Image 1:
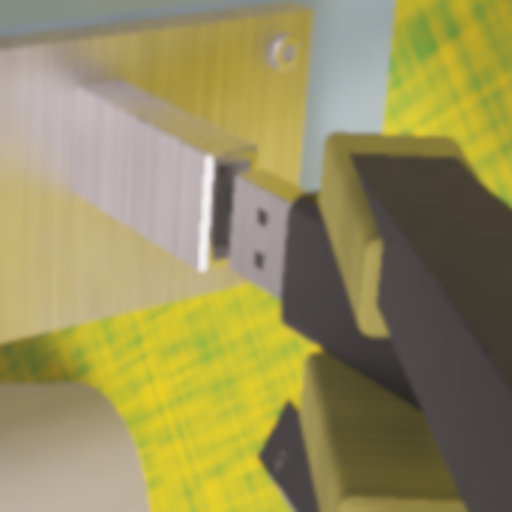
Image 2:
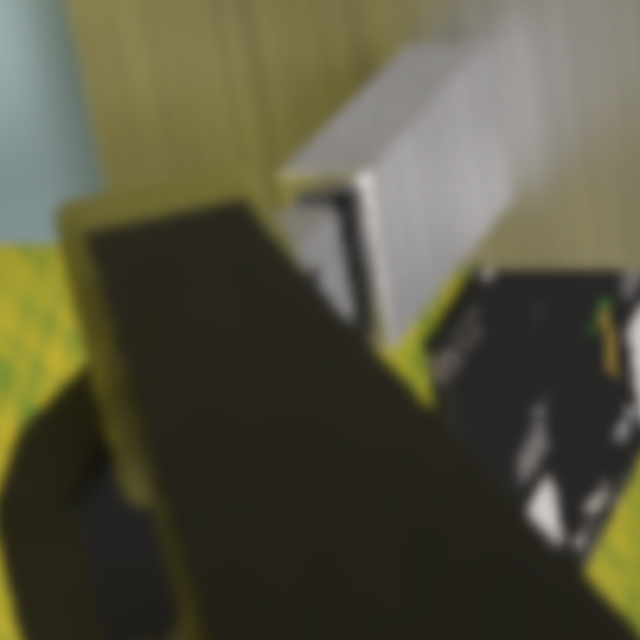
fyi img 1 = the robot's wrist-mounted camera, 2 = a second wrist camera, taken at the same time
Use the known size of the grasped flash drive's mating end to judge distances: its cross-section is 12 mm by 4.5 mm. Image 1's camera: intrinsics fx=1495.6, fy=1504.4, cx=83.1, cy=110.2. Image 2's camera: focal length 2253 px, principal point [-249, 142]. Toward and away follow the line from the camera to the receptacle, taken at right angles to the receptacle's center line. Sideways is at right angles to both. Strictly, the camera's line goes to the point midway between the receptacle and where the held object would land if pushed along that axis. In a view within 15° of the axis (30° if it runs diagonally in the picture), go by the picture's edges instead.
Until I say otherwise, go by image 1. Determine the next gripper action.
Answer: It's lined up and straight, so push it straight in.
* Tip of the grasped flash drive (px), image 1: [245, 218]
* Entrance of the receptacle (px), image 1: [231, 210]
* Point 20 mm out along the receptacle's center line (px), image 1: [341, 271]
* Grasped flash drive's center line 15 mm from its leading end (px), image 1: [329, 264]
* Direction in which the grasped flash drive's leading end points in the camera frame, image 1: [-0.53, -0.28, 0.80]
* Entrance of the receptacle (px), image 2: [334, 263]
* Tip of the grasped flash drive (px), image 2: [320, 278]
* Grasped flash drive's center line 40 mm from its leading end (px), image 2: [91, 535]
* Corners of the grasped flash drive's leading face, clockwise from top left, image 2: [280, 207], [336, 207], [360, 348], [305, 346]
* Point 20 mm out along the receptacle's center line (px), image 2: [233, 377]
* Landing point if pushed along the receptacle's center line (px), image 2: [334, 262]
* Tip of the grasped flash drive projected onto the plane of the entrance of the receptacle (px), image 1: [231, 210]
